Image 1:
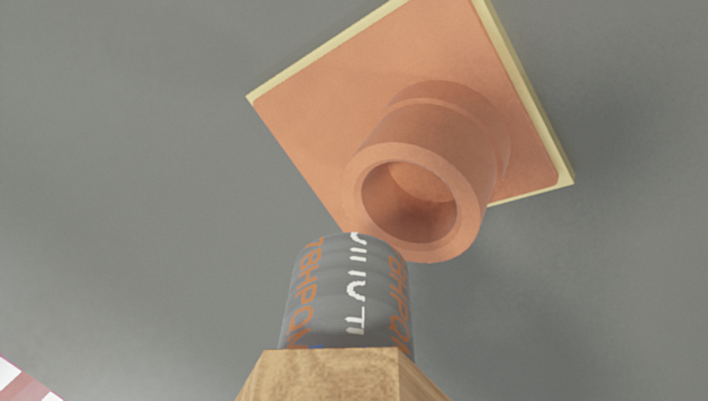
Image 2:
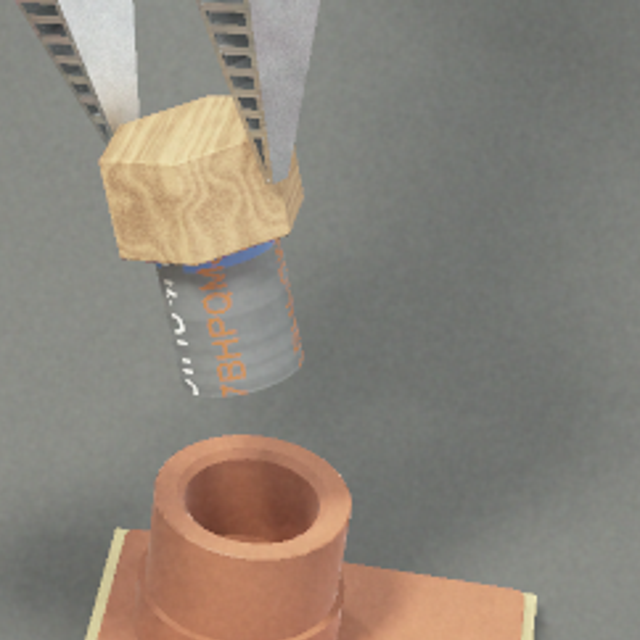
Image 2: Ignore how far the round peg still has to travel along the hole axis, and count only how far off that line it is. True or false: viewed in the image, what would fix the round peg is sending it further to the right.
True
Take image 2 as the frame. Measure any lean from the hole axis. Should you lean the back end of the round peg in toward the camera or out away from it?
toward
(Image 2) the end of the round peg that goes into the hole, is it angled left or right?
right
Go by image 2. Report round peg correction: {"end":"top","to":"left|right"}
{"end":"top","to":"right"}
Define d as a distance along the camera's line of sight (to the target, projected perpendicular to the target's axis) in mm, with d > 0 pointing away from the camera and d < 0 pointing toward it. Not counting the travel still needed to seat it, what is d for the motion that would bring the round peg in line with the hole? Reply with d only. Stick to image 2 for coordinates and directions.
8.5
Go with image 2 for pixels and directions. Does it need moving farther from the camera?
Yes.
